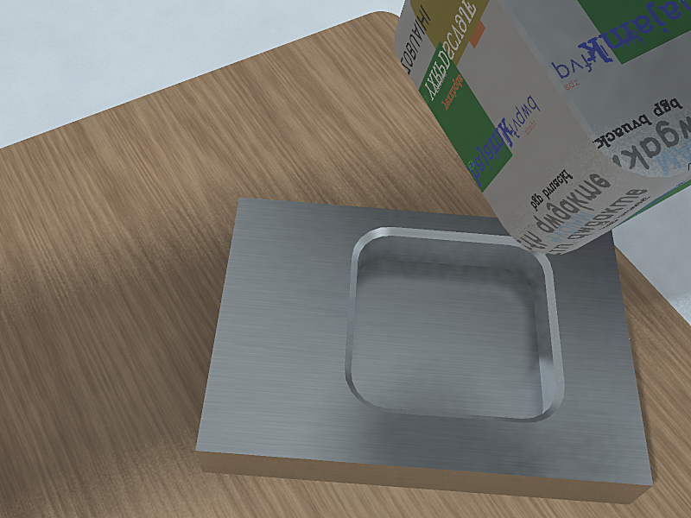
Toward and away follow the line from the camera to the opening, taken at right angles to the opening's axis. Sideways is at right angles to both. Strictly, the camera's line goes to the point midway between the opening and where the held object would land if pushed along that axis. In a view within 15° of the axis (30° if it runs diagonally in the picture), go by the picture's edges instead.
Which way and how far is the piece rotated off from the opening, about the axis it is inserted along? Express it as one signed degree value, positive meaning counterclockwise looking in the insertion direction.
+34°

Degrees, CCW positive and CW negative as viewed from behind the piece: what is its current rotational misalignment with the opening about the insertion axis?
34°

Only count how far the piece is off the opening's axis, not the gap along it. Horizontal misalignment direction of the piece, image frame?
right

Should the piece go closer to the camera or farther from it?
Closer

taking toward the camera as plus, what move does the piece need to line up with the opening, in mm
+5 mm

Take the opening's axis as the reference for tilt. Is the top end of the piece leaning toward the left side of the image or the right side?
Right side

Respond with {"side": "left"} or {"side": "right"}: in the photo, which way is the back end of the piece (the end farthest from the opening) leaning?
{"side": "right"}

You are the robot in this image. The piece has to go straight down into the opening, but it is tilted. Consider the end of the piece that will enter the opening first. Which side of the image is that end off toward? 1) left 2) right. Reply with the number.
1

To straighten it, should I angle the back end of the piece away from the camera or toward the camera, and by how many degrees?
Away from the camera, 15 degrees

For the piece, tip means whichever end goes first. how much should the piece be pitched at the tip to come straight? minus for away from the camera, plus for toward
+15°

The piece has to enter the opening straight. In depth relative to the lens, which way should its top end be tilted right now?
Away from the lens
